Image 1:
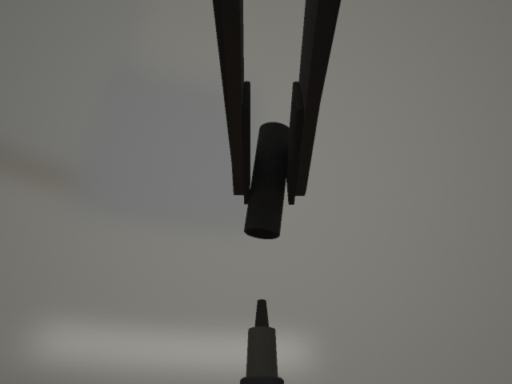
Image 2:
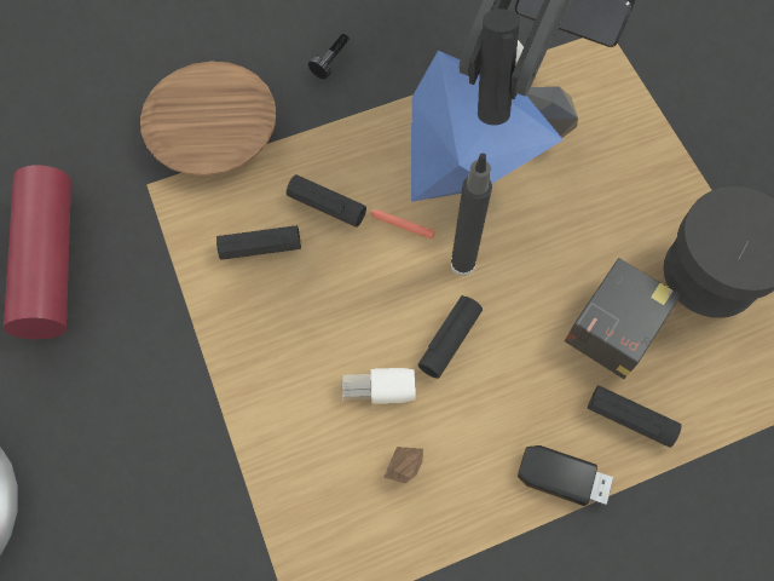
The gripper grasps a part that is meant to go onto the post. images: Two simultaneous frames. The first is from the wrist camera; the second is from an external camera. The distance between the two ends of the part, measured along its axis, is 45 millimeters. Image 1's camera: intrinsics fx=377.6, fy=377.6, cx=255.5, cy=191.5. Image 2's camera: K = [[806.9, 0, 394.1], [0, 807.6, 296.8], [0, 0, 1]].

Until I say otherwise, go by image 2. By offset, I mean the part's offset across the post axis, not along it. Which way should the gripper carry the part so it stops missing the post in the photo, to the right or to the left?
It should carry it to the left.
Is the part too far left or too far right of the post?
right
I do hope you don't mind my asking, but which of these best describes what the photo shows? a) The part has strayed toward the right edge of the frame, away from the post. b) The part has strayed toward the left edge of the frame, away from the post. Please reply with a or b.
a
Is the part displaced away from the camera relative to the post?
Yes
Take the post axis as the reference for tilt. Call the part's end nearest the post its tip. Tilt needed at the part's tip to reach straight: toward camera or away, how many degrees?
Away, 12°
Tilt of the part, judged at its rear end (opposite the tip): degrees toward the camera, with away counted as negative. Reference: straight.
-12°
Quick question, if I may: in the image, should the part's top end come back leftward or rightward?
It should come back 5° rightward.
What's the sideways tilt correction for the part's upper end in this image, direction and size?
Right, 5°
